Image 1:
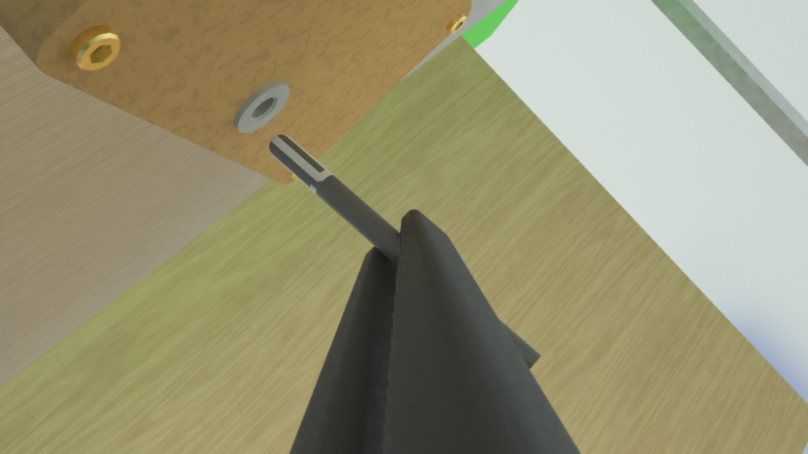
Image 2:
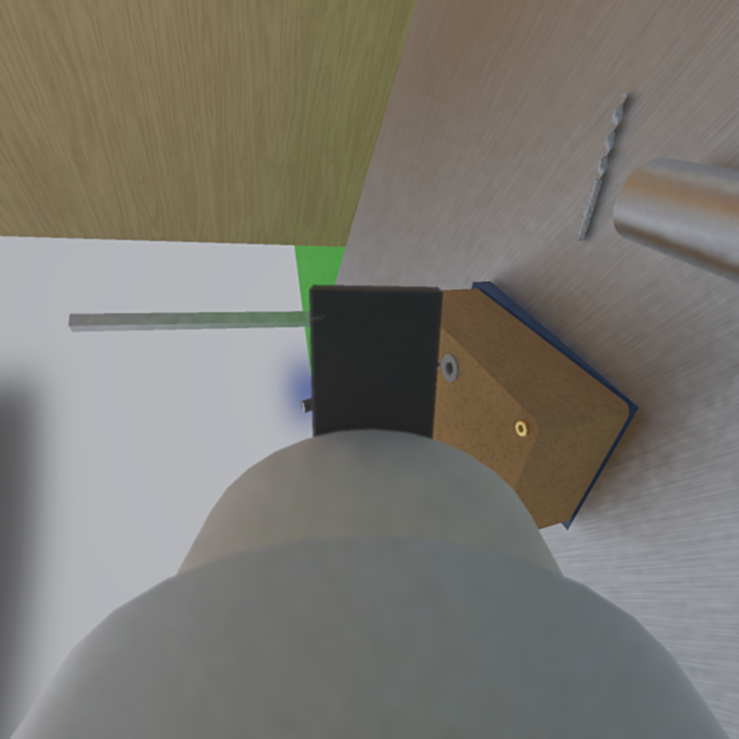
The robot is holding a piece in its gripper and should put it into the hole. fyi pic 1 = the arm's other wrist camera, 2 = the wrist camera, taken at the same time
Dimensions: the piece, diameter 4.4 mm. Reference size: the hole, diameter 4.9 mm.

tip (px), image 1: (273,139)
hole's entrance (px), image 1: (264,109)
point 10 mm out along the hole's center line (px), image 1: (302,150)
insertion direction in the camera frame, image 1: [-0.68, -0.73, 0.11]
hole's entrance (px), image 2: (448,368)
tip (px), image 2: (439,363)
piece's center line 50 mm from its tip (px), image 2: (322,400)
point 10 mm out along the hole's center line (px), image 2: (427,370)
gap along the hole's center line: 5 mm
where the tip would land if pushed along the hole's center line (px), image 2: (449,362)
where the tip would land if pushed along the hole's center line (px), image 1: (255,120)
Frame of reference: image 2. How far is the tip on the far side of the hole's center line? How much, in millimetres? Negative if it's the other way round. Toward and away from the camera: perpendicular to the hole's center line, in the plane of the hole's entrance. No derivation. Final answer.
-1
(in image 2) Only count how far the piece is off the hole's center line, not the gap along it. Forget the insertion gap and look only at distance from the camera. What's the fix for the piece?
Move it away from the camera.
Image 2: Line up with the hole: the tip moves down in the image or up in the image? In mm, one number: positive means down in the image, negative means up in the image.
2
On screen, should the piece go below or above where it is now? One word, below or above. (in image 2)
below
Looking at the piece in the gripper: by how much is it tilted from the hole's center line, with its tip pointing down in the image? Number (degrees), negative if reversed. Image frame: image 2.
-9
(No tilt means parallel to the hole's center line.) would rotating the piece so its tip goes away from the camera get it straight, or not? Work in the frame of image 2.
no
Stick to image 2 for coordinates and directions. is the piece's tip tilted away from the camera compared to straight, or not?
yes
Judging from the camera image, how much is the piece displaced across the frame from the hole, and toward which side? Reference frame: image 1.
2 mm toward the left
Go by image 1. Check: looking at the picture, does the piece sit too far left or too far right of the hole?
Too far left
